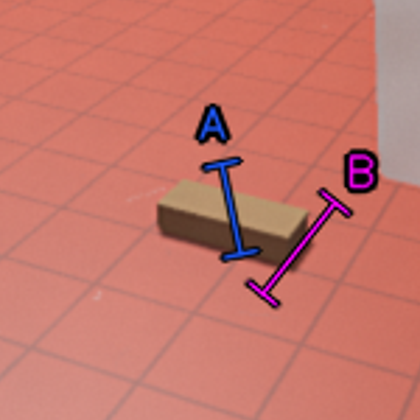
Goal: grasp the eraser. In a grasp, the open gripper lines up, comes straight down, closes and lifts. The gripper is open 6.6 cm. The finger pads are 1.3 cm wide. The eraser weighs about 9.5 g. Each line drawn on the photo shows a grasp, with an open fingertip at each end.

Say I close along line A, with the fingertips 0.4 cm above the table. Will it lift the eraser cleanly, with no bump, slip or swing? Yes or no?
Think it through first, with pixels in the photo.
Open fingertips: [221, 164] and [240, 254]
Way in: clear.
The fingers overlap it by 0.7 cm from their tips.
Width at the pads: 2.6 cm
Once gripped, the pads press on it head-on.
Weight: about 9.5 g
Center of mass: [232, 219], 0.1 cm horizontally from the middle of where it's gripped
The pads can hold that.
Answer: Yes
